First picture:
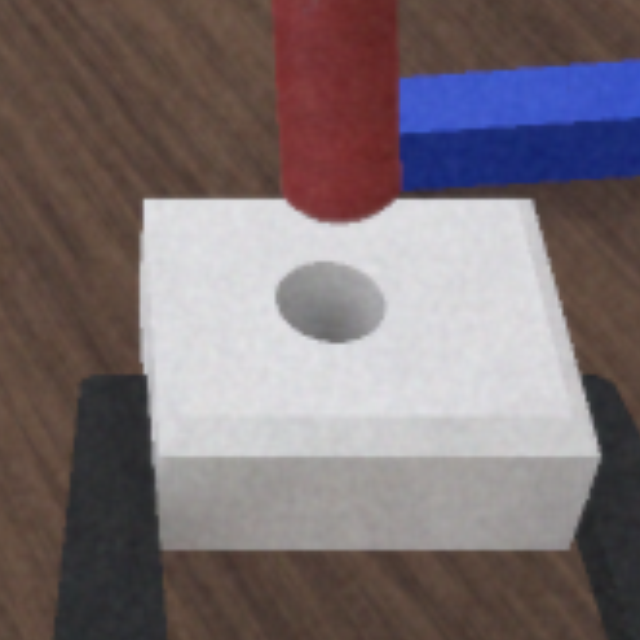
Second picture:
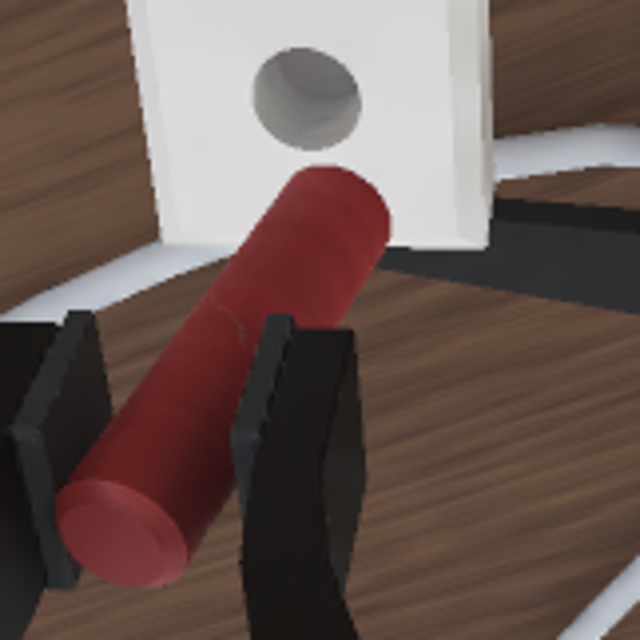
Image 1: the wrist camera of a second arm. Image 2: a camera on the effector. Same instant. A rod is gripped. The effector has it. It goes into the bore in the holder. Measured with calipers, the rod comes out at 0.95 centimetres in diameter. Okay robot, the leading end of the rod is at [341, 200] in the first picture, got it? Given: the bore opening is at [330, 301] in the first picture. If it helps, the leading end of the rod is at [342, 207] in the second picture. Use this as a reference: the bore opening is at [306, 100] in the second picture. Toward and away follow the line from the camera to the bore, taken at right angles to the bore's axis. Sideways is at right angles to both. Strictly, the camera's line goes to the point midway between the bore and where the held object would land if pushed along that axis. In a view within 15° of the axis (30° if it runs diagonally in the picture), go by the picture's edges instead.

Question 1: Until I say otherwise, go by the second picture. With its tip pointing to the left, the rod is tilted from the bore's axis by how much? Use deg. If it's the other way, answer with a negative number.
-10
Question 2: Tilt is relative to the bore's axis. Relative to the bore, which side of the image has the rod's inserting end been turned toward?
Right
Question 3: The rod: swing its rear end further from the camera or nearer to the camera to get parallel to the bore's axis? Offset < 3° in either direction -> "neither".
Nearer
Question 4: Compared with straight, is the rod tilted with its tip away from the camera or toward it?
It's tilted with its tip toward the camera.
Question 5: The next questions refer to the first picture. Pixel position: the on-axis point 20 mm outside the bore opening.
[358, 135]
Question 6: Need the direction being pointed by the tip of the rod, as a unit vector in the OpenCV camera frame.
[0.12, 0.85, 0.51]
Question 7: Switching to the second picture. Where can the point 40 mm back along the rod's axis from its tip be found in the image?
[122, 531]
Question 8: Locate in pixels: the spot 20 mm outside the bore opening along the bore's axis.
[269, 198]
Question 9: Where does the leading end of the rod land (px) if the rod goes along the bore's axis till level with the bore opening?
[368, 119]
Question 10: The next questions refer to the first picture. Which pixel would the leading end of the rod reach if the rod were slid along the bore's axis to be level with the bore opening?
[317, 347]
